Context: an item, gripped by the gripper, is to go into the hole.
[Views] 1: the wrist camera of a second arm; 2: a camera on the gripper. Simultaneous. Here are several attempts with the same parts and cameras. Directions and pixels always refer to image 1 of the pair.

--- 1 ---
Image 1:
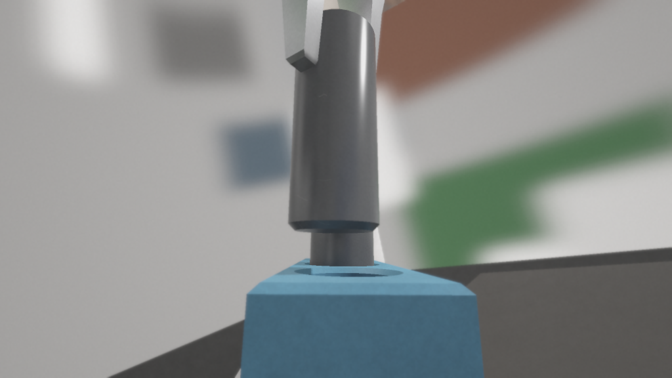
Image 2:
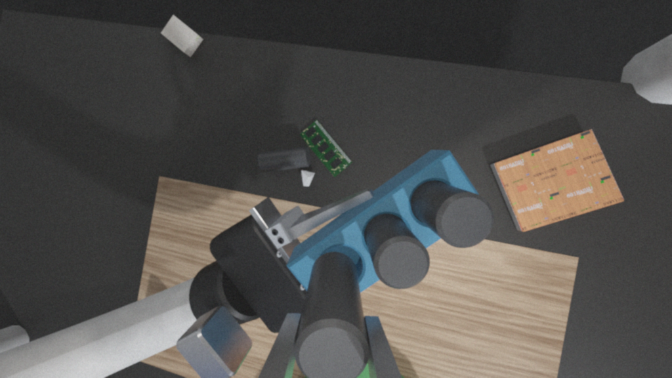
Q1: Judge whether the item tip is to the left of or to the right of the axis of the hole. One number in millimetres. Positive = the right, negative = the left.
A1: -4.4
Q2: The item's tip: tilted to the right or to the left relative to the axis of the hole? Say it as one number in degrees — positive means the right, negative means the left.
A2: 0
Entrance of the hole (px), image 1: [348, 271]
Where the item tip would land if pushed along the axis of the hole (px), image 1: [333, 271]
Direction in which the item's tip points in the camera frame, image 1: [-0.01, 0.98, -0.21]
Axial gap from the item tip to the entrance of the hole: 11.5 mm

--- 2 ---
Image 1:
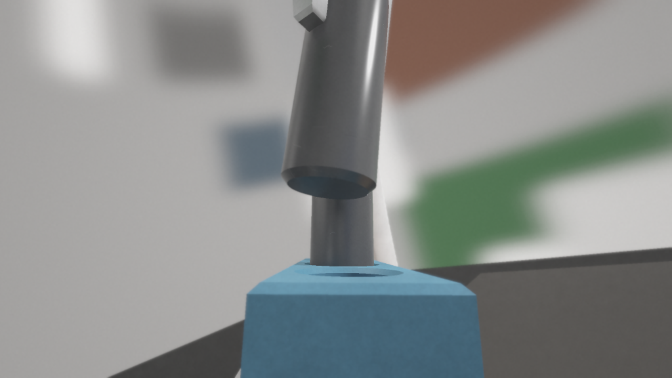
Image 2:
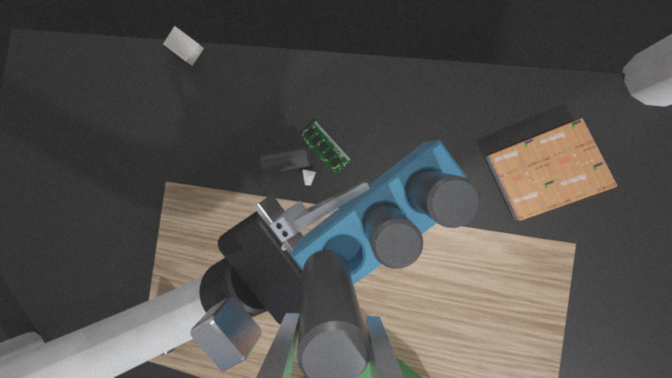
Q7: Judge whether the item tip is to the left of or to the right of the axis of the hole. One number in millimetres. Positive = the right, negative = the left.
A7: -6.1
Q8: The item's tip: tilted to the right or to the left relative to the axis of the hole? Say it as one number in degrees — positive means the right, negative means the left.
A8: -5
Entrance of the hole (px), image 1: [348, 271]
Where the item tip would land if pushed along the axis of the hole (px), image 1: [326, 273]
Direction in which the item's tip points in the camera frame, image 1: [-0.11, 0.96, -0.26]
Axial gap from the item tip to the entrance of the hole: 22.8 mm

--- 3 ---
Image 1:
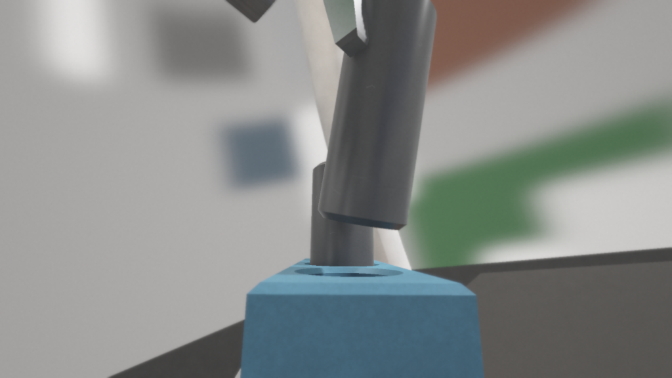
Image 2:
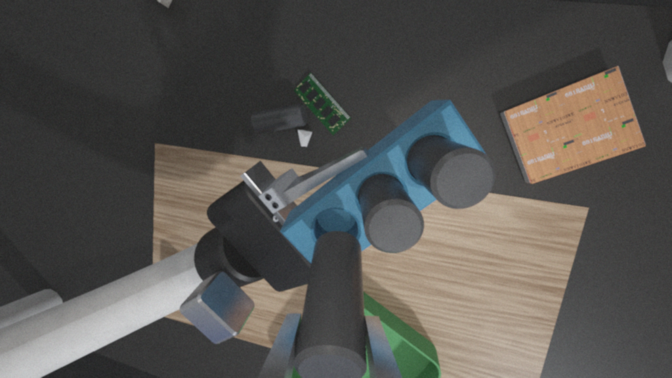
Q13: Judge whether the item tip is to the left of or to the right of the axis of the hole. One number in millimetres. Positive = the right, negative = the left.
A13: 3.7
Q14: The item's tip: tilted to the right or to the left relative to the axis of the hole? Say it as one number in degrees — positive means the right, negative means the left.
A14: -9
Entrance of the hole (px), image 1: [348, 271]
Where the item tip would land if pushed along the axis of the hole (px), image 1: [361, 271]
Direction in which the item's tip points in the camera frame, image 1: [-0.16, 0.98, -0.07]
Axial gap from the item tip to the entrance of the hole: 14.0 mm
